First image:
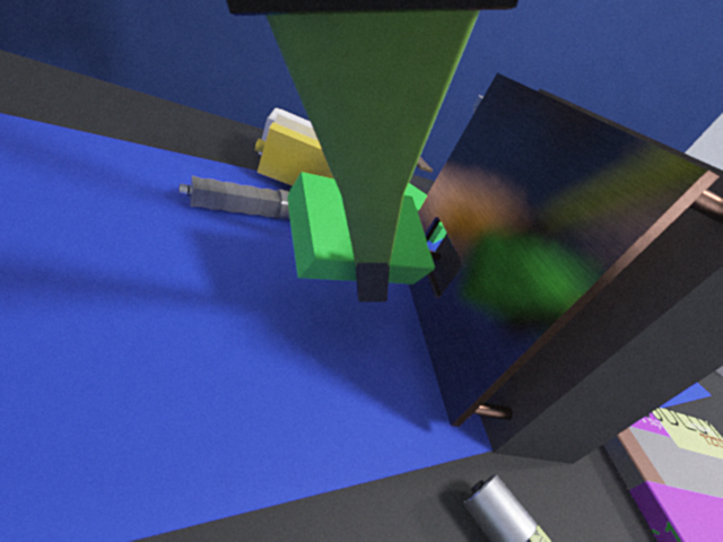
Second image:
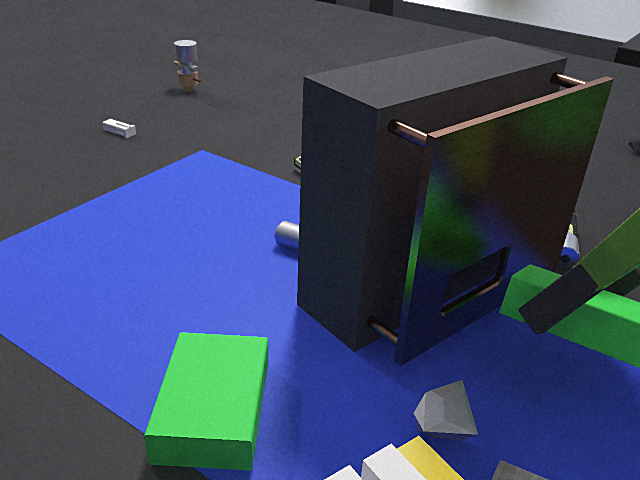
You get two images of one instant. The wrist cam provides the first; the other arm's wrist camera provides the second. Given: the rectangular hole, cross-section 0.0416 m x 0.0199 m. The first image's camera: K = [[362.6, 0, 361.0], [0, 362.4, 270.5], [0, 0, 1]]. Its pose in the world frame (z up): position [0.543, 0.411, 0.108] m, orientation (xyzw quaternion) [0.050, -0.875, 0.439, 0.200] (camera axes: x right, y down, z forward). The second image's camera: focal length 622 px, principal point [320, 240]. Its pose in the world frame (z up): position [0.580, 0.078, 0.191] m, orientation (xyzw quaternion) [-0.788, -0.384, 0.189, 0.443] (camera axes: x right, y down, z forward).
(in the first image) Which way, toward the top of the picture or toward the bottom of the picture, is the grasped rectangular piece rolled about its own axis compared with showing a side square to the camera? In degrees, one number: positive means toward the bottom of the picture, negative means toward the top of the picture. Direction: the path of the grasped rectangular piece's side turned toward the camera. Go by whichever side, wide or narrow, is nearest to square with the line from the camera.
-36
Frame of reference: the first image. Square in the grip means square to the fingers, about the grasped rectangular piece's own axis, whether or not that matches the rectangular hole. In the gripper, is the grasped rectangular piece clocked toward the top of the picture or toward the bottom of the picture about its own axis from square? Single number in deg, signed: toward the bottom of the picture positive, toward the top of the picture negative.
0
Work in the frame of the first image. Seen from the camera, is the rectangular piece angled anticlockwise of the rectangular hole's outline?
No
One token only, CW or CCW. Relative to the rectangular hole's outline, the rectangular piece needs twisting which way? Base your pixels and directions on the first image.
CCW
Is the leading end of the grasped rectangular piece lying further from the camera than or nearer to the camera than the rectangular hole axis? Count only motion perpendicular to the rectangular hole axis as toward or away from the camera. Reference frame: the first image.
nearer
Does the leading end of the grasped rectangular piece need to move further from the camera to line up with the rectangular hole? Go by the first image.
yes
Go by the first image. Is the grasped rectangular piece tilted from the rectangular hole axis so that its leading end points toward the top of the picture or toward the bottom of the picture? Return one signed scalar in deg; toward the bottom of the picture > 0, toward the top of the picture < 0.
-8
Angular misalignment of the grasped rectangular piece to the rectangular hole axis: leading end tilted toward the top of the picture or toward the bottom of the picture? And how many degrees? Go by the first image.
8° up
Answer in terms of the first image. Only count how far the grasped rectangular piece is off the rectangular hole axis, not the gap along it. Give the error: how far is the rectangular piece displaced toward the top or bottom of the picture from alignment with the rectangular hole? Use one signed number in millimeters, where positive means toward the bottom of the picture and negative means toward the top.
-3.2 mm
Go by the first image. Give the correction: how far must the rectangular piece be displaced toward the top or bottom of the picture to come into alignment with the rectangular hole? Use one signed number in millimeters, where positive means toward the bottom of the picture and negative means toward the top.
+3.2 mm
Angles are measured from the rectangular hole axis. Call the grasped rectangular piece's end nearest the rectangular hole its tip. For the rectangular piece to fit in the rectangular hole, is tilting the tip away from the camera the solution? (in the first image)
No
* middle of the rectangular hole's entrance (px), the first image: [436, 254]
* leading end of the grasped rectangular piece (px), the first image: [412, 239]
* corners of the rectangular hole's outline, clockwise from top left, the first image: [436, 216], [461, 265], [437, 298], [417, 246]
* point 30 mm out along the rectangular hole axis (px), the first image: [380, 236]
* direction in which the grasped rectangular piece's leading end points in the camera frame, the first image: [0.85, 0.06, 0.53]
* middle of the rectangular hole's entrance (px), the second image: [476, 279]
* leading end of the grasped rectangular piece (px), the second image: [515, 287]
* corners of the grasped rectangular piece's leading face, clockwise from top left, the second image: [511, 275], [530, 263], [518, 297], [498, 313]
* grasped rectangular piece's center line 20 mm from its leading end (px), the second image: [564, 305]
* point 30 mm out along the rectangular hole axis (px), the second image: [536, 315]
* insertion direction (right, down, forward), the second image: [-0.63, -0.44, 0.64]
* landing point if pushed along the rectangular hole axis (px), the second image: [483, 268]
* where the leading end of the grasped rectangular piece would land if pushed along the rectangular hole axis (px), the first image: [443, 250]
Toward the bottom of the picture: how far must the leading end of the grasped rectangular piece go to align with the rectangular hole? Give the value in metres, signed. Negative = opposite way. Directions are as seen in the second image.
0.0056
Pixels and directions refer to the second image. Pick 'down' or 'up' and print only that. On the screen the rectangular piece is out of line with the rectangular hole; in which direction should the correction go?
down
